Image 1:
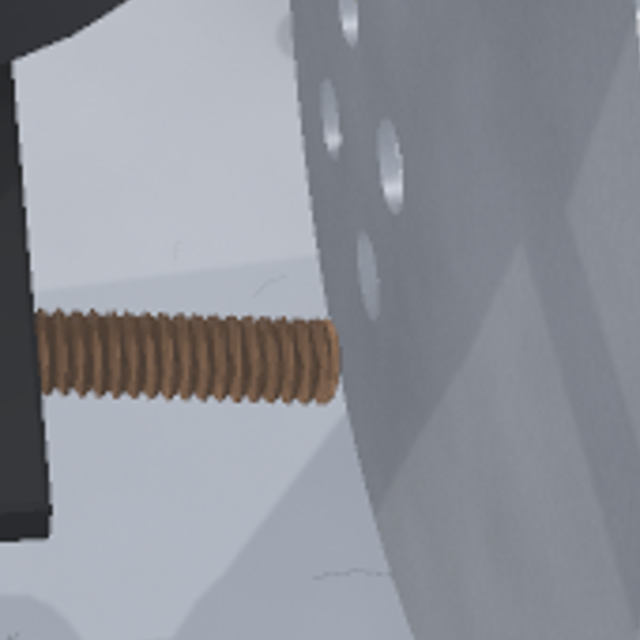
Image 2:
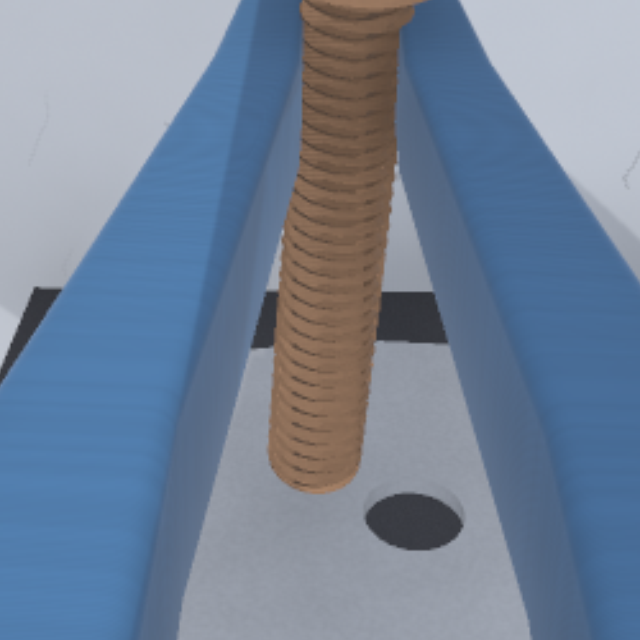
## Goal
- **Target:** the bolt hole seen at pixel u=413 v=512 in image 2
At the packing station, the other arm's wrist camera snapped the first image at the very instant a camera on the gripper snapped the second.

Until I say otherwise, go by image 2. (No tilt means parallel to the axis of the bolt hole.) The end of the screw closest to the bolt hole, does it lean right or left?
It leans left.
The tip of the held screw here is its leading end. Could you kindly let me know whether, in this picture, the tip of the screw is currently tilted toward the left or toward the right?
The tip is tilted toward the left.
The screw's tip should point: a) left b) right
b
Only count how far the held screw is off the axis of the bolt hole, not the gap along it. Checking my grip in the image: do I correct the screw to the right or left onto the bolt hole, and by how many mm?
Right, 12.5 mm
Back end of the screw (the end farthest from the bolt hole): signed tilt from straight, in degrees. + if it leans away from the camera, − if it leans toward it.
-9.9°
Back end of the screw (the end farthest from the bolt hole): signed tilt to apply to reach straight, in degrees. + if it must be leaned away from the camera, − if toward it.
9.9°
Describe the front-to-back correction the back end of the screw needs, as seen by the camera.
Leaning away from the camera
